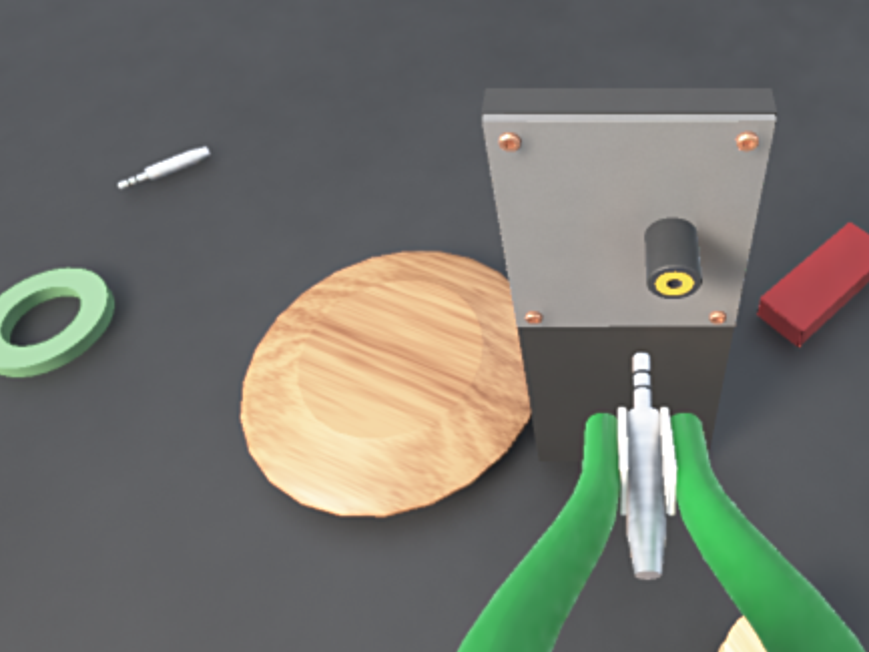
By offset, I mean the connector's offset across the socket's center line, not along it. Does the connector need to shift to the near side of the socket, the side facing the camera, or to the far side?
far

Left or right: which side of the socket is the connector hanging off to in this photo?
left
